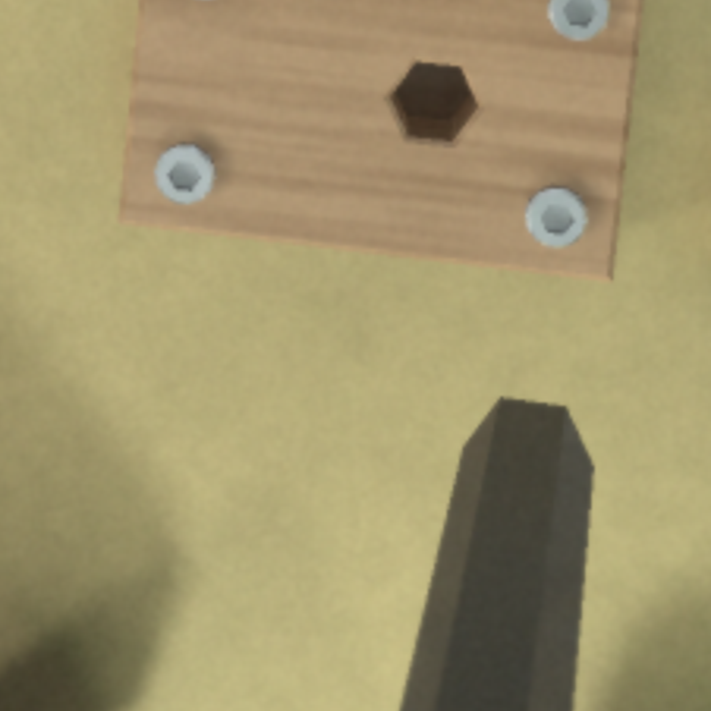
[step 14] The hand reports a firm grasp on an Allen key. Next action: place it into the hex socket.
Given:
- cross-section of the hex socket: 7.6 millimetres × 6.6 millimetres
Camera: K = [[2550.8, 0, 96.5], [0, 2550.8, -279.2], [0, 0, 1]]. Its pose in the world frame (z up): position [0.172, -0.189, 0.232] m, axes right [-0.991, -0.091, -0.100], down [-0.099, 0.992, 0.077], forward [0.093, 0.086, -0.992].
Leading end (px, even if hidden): x=528, y=453
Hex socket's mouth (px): x=434, y=102
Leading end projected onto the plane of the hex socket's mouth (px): x=461, y=95
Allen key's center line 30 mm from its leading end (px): x=489, y=695

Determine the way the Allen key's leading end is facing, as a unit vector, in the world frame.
[-0.12, 0.01, -0.99]

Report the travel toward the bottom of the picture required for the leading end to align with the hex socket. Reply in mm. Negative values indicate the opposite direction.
0.7

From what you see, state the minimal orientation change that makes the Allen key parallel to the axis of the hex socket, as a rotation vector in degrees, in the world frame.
[-1, -7, 0]

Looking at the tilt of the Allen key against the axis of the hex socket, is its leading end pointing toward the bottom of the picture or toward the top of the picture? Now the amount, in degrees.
Down, 1°
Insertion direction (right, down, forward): [0.10, -0.08, 0.99]
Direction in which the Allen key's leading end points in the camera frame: [0.22, -0.05, 0.97]

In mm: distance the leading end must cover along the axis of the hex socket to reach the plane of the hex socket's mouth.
Unclear from nearly end-on: about 69 to 93 mm. A side view would help.
